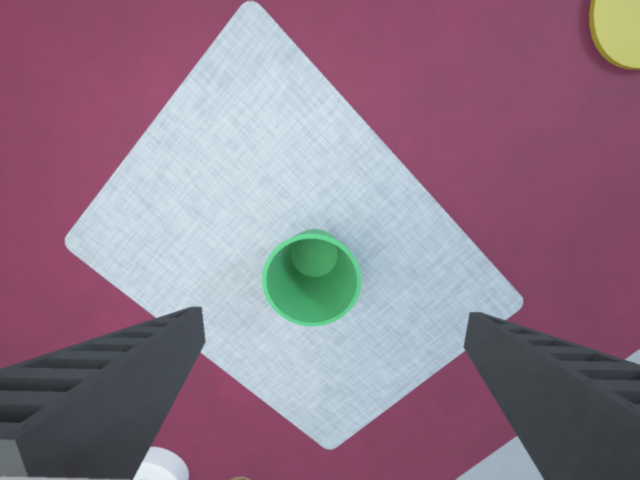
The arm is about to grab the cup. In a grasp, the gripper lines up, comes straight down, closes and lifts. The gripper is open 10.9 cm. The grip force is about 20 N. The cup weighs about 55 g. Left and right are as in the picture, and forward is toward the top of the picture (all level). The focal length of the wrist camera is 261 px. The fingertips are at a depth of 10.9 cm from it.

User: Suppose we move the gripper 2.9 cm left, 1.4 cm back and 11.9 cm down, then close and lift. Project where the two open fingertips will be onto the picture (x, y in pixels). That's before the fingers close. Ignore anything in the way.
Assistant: (232, 261) and (357, 263)

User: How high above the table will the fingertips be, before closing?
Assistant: 4.8 cm

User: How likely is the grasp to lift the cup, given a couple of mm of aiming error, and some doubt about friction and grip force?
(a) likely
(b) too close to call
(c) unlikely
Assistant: b

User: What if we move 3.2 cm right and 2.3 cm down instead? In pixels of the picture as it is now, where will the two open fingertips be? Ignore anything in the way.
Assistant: (288, 299) and (507, 303)

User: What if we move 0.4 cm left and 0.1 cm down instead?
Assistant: (196, 322) and (455, 327)

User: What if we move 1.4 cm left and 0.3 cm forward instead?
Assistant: (168, 318) and (432, 323)

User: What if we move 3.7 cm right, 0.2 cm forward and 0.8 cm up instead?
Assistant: (289, 332) and (575, 337)
